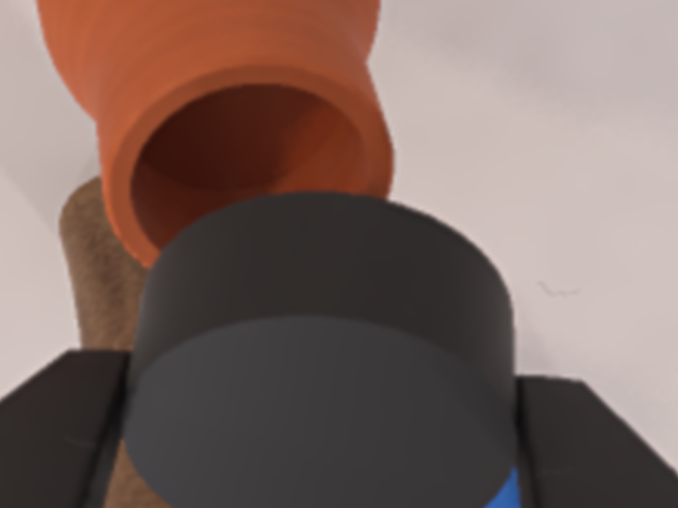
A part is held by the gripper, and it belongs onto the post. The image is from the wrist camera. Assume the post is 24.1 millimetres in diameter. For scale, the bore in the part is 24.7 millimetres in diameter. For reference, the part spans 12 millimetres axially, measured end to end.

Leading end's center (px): (326, 319)
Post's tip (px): (250, 185)
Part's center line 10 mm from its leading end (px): (319, 420)
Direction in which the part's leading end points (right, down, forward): [0.09, -0.76, 0.64]
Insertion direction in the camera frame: [-0.12, -0.66, 0.74]
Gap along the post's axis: 11 mm
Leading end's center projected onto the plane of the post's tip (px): (304, 232)
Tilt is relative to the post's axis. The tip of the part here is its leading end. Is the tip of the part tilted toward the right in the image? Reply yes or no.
yes
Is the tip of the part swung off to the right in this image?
Yes.
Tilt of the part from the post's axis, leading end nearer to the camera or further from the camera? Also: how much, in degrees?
Nearer, 6 degrees
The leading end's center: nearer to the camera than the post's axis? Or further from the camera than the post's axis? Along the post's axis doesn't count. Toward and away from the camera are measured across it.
Further
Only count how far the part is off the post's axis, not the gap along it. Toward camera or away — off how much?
6 mm away from the camera.
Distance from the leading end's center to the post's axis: 7 mm
